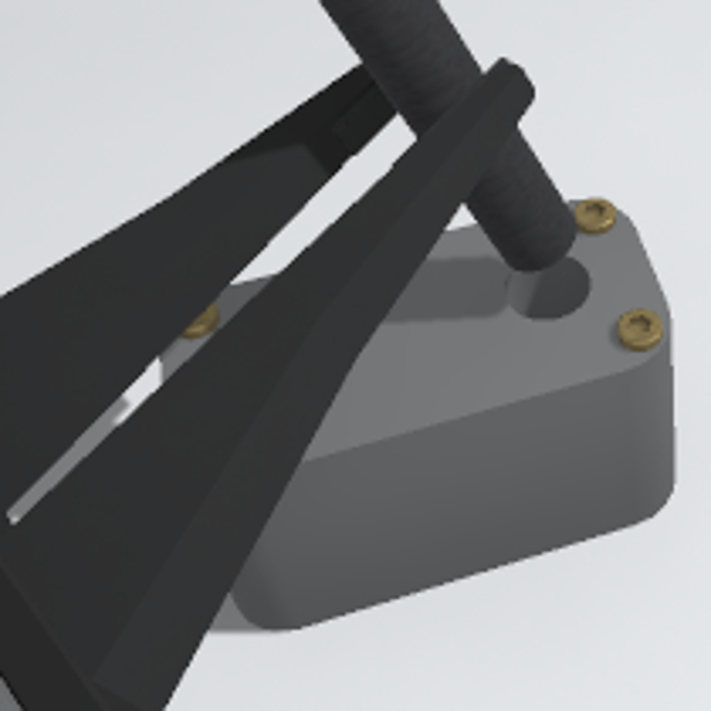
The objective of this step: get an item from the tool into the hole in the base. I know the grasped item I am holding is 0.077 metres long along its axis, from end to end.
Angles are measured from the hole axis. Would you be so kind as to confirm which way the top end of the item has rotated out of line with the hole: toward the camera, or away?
Toward
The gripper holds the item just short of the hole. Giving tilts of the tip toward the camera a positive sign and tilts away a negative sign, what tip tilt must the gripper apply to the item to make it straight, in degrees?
+2°
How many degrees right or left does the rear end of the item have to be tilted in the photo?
18° right.
